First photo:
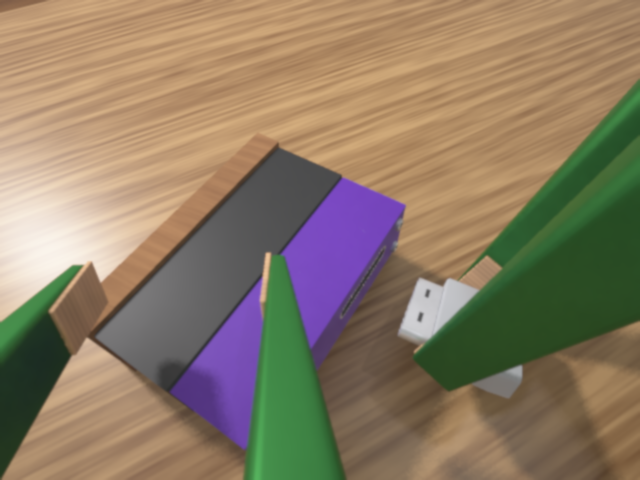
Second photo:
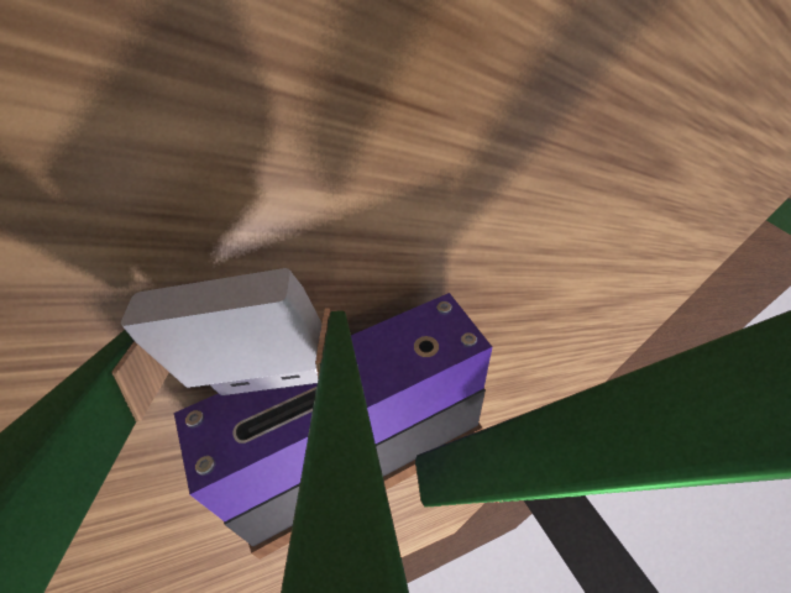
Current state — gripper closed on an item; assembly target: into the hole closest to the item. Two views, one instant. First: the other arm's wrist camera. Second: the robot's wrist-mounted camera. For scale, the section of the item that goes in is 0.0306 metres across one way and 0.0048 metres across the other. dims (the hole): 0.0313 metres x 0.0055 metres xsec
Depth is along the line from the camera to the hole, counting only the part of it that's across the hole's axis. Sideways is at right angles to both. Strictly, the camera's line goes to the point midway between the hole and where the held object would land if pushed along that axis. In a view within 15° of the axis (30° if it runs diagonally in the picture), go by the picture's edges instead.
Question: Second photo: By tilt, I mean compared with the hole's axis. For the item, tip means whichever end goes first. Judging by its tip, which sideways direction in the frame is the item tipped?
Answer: Right
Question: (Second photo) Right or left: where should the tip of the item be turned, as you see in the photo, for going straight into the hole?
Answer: left
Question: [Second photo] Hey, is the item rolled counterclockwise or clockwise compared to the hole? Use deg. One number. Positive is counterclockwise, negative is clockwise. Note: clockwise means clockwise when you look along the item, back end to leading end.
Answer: -25
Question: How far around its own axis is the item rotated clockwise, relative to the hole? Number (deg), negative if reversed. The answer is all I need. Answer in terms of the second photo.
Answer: 25
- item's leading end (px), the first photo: [409, 304]
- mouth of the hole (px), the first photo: [364, 280]
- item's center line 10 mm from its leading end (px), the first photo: [437, 316]
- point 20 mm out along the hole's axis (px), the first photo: [415, 307]
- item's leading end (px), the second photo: [273, 381]
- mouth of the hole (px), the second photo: [288, 410]
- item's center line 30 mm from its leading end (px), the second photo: [219, 313]
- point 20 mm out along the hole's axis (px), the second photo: [270, 376]
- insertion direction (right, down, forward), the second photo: [0.05, 0.65, 0.76]
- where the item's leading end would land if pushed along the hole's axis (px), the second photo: [288, 410]
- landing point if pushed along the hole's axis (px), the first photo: [364, 280]
